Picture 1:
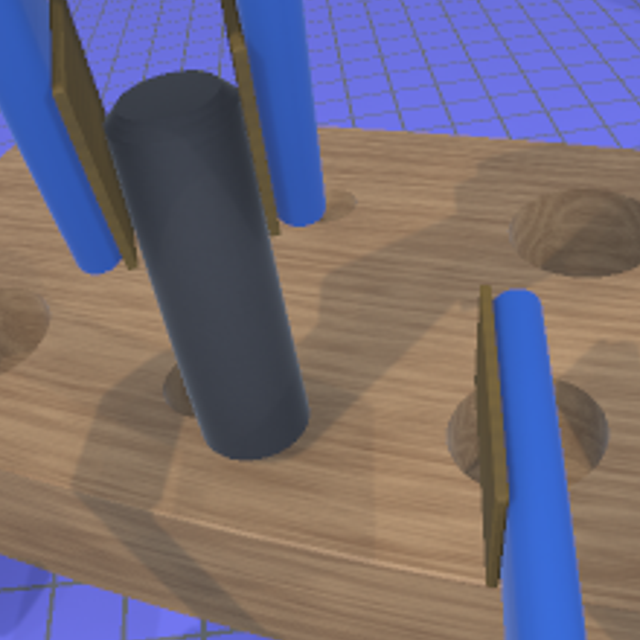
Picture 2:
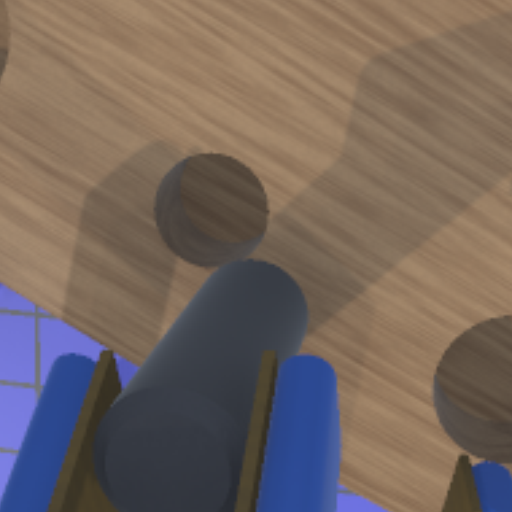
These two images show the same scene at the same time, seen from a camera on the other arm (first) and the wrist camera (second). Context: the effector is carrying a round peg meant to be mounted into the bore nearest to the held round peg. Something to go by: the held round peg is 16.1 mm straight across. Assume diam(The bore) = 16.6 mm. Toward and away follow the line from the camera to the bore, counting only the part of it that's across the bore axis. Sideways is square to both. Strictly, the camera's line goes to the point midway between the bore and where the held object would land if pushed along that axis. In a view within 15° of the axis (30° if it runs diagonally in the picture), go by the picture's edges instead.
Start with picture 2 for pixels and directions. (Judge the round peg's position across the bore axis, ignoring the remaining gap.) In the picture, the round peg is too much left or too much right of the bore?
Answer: Too much right

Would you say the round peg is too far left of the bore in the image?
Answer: No

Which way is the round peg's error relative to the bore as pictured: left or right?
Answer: Right

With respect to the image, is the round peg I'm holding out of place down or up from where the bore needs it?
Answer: down

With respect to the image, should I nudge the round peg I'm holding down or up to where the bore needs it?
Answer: up
